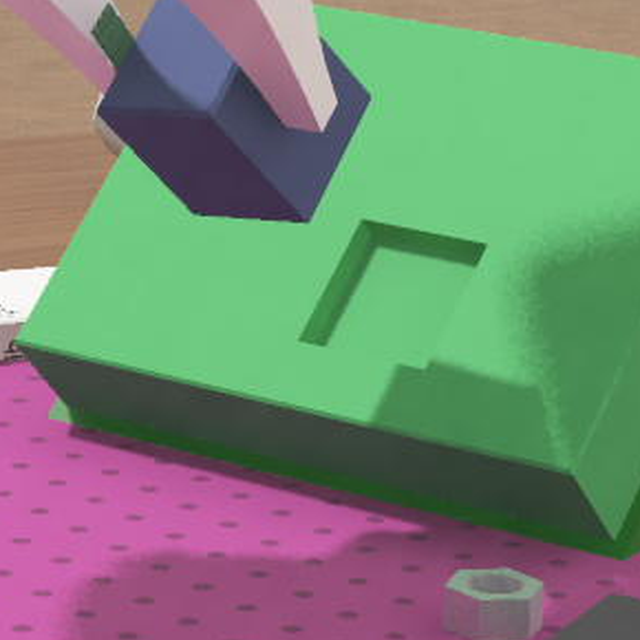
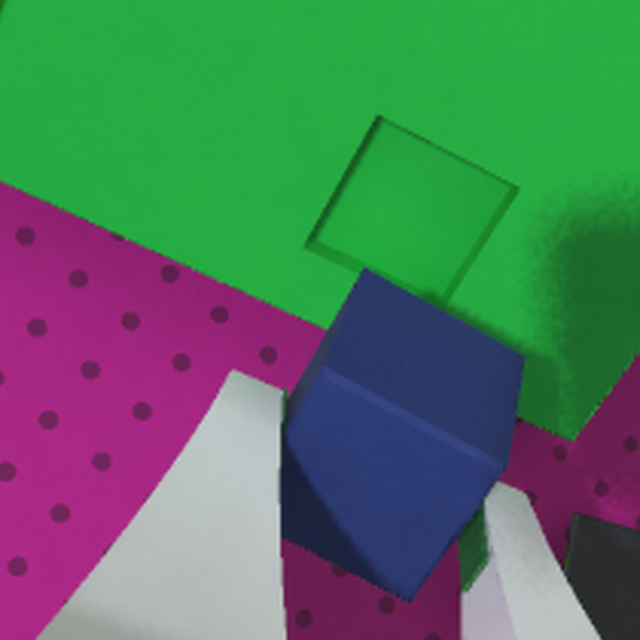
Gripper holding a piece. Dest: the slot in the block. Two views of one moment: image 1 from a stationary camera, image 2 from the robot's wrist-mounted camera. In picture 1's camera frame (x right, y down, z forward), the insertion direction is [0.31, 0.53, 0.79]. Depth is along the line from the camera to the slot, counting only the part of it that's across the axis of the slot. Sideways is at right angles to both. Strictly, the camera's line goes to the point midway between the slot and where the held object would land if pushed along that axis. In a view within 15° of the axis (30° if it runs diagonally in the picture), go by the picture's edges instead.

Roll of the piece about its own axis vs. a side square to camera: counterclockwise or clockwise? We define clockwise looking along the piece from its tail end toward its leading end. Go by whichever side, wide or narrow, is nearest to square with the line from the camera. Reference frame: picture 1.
counterclockwise

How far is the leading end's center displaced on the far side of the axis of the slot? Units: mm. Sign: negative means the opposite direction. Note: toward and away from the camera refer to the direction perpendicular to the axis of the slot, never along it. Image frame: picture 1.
-1.6

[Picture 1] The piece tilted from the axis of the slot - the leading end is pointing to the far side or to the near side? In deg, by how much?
near side, 7.3 degrees
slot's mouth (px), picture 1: (392,292)
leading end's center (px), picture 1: (285,159)
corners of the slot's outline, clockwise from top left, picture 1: (361,218), (488,244), (424,369), (297,341)
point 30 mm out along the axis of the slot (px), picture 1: (321,183)
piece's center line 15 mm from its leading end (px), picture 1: (230,98)
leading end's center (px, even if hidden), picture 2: (403,378)
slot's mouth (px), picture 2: (410,218)
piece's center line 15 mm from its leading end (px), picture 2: (384,438)
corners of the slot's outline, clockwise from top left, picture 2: (377,114), (521,188), (440,313), (302,247)
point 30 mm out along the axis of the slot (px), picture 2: (414,320)
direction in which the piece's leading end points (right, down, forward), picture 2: [0.13, -0.53, 0.84]
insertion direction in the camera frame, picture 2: [-0.03, -0.59, 0.81]
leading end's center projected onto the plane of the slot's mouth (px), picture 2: (399,233)
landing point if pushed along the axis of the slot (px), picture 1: (383,307)

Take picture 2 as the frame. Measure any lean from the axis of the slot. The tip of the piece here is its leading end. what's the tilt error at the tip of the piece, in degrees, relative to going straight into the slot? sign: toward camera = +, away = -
-4.1°

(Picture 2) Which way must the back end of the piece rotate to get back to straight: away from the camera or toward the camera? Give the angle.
Away from the camera, 4.1°
